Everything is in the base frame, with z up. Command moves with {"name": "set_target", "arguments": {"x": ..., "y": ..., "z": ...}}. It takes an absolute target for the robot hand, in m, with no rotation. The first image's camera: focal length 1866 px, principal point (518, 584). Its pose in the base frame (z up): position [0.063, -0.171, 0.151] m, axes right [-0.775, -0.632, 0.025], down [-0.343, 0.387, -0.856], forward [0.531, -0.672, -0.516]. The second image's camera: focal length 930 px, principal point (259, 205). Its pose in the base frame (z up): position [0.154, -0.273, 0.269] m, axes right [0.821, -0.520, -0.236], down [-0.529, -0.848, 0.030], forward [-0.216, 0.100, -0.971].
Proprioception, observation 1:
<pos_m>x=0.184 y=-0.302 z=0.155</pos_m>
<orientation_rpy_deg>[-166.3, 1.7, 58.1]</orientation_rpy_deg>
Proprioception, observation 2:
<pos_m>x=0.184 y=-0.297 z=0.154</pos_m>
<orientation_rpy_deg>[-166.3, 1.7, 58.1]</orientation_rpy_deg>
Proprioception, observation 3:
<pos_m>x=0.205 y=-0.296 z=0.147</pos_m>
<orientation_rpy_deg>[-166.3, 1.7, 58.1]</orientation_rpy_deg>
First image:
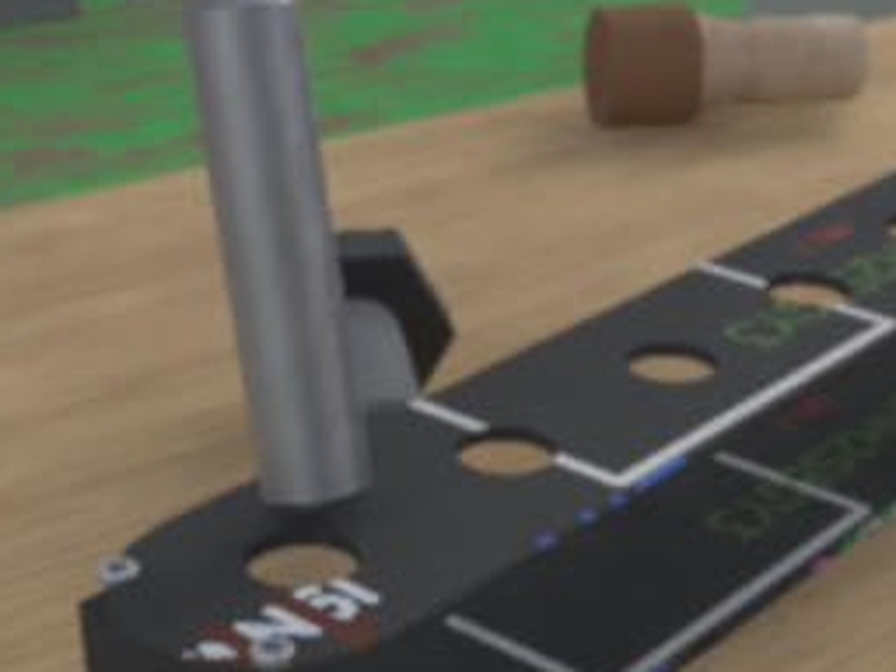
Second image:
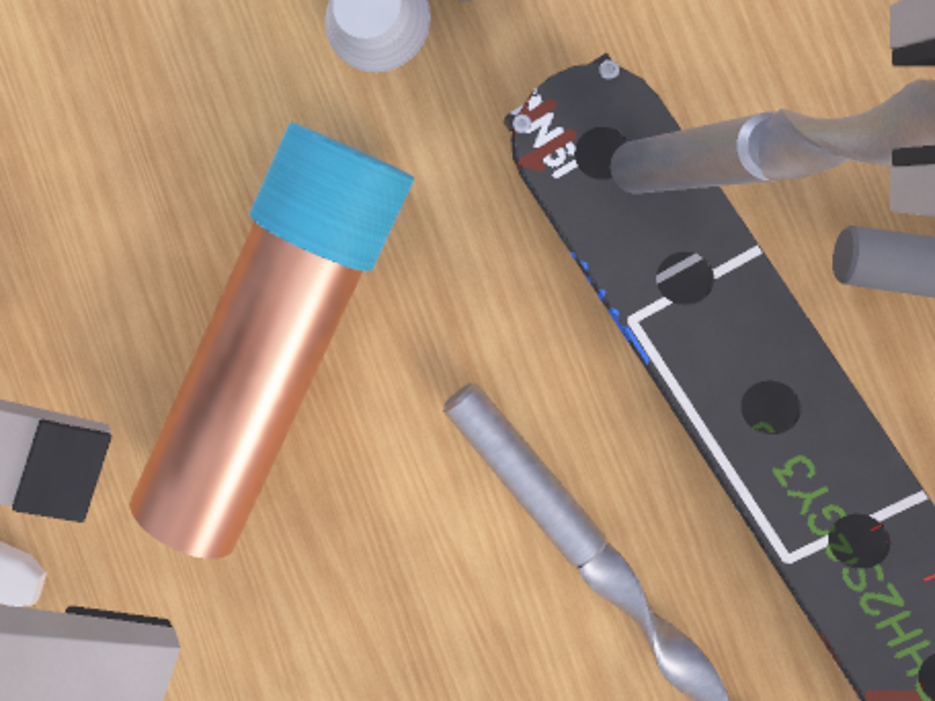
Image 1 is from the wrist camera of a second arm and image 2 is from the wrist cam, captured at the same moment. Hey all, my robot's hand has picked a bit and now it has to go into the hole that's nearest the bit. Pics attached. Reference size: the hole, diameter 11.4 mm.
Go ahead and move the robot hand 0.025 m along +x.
{"name": "set_target", "arguments": {"x": 0.230, "y": -0.296, "z": 0.147}}
